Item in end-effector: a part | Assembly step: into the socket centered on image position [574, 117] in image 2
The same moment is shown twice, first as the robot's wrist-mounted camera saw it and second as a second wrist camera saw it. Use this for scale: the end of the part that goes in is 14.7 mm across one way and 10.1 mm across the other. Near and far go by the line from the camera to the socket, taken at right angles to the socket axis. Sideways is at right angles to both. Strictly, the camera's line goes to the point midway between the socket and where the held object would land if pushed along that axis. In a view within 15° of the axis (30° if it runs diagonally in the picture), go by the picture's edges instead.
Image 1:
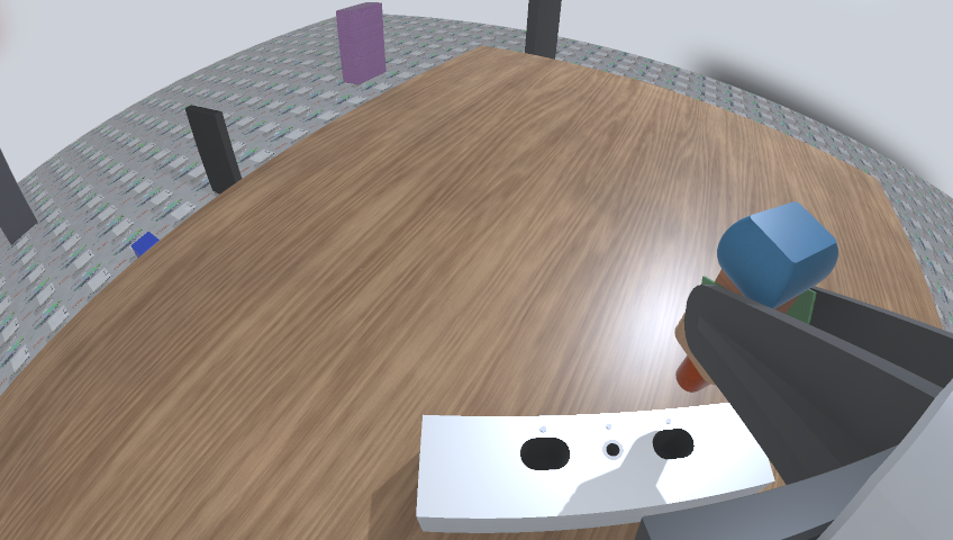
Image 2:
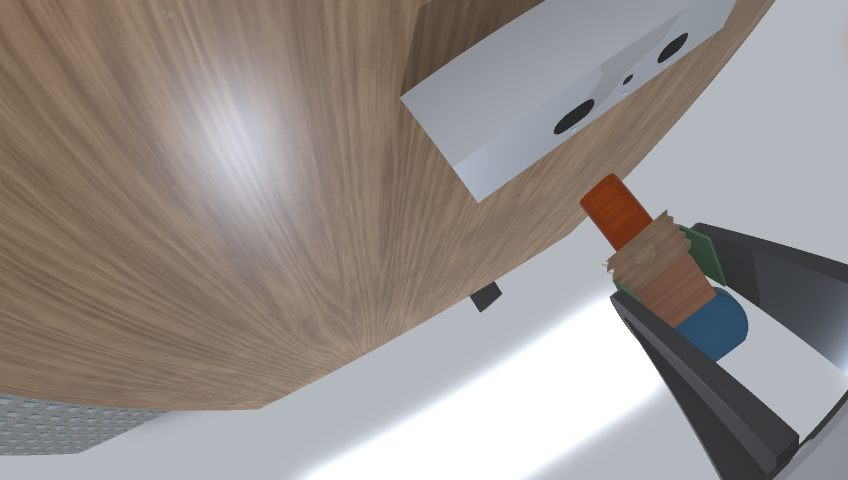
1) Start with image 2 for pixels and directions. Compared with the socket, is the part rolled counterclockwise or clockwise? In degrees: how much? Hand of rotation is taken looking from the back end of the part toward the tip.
Counterclockwise, 20 deg
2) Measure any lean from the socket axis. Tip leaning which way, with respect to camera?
Away from the camera.
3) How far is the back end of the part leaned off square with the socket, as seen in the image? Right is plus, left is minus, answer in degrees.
2°
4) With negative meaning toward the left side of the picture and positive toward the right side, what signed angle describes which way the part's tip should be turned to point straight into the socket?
+2°
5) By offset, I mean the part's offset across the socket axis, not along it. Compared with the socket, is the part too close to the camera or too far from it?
Too far
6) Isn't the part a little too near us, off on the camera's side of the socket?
No
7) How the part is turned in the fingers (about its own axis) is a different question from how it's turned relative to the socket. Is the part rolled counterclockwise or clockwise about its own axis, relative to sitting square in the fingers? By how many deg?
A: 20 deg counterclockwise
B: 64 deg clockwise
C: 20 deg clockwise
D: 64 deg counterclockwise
A
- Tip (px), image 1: (694, 375)
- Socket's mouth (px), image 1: (673, 443)
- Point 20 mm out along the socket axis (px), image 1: (700, 415)
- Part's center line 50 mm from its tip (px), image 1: (773, 266)
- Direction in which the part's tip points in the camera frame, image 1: [0.00, 0.67, 0.74]
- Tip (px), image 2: (596, 188)
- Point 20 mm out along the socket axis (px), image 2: (621, 172)
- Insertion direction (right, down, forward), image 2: [-0.51, -0.81, 0.30]
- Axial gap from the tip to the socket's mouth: 17 mm
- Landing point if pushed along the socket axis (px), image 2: (562, 145)
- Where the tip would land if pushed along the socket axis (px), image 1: (674, 402)
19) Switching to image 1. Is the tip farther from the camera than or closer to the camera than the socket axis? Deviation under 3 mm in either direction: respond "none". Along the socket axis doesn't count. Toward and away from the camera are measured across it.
Farther
